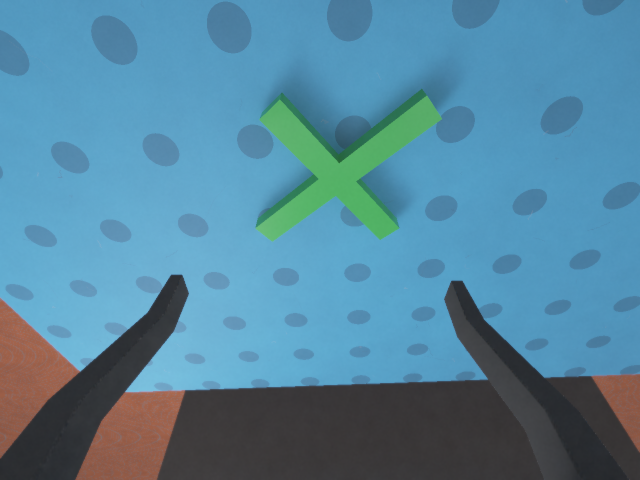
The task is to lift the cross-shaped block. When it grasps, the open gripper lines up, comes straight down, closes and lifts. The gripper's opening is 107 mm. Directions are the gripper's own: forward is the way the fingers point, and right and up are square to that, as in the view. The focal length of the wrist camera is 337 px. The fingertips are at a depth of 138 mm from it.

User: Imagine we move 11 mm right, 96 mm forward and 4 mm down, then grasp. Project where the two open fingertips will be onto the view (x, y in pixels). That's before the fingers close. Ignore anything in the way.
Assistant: [251, 175] and [420, 179]

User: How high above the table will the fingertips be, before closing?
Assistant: 6 mm

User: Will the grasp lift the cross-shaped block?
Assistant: Yes

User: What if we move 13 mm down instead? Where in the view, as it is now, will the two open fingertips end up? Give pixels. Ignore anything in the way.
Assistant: [193, 305] and [439, 310]

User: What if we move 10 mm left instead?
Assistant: [162, 284] and [424, 289]

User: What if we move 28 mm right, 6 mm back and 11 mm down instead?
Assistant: [254, 315] and [511, 320]

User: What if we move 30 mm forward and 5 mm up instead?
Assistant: [203, 228] and [432, 233]
